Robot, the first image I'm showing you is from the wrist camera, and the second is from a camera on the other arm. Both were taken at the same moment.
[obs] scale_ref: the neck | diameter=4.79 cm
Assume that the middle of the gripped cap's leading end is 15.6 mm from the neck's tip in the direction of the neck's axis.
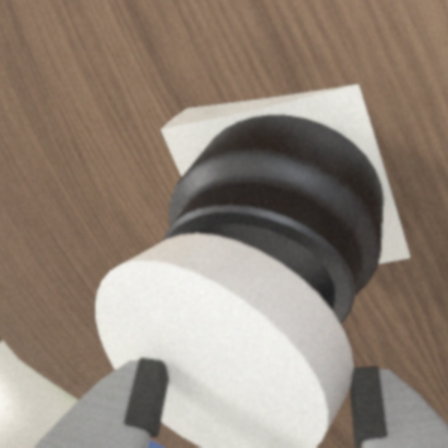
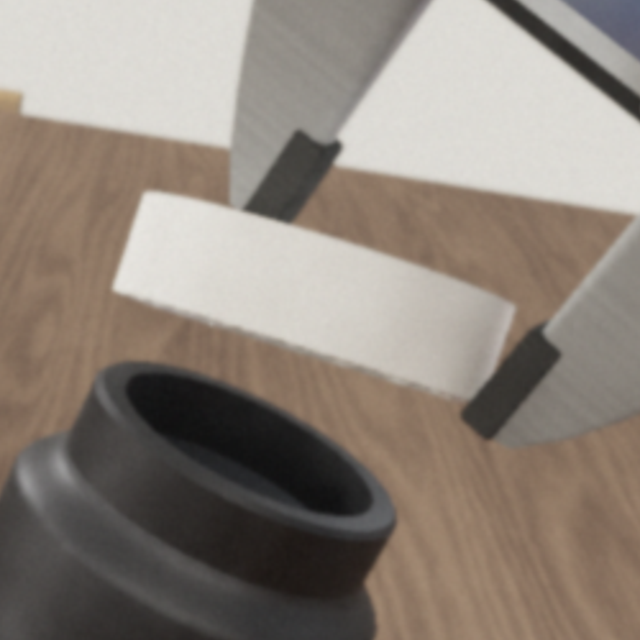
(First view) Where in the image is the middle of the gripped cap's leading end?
(233, 339)

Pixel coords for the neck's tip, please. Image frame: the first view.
(252, 287)

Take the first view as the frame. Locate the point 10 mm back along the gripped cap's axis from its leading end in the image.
(207, 365)

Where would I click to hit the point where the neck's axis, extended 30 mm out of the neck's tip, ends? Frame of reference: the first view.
(210, 385)

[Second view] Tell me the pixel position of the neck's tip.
(249, 441)

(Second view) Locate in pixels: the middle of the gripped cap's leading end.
(293, 348)

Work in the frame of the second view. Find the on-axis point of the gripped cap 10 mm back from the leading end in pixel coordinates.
(317, 279)

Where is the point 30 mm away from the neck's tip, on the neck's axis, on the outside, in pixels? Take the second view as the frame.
(346, 256)

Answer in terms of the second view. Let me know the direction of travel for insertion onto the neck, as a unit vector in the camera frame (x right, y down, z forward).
[-0.39, 0.84, 0.38]

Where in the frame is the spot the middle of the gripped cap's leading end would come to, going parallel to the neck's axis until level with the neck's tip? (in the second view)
(244, 443)

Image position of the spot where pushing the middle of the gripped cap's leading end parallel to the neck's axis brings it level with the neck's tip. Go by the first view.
(252, 292)

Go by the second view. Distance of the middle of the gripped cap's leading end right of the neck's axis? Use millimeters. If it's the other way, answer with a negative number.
-0.5

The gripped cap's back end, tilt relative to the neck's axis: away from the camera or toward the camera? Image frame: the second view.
away

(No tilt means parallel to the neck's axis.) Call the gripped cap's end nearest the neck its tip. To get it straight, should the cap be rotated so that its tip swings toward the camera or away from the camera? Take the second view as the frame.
Away from the camera

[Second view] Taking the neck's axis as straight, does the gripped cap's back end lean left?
yes

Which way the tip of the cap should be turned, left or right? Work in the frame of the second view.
It should be turned to the left.

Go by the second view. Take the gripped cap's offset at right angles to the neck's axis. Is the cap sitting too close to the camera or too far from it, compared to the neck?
Too close

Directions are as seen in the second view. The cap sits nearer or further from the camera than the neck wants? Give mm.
Nearer, 1.9 mm.
